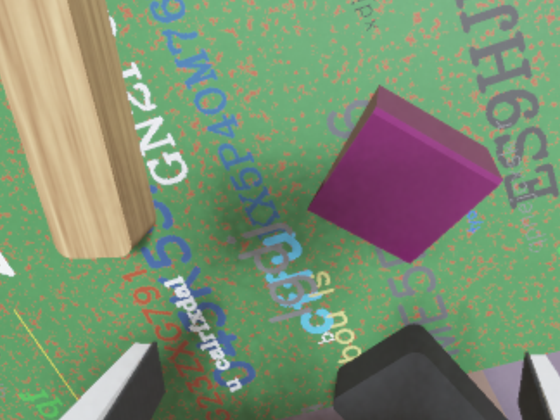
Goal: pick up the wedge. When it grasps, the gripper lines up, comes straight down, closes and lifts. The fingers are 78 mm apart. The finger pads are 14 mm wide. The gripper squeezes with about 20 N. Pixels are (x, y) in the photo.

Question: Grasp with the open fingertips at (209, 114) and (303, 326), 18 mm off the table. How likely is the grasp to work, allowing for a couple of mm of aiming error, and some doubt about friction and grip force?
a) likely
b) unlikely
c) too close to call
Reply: b
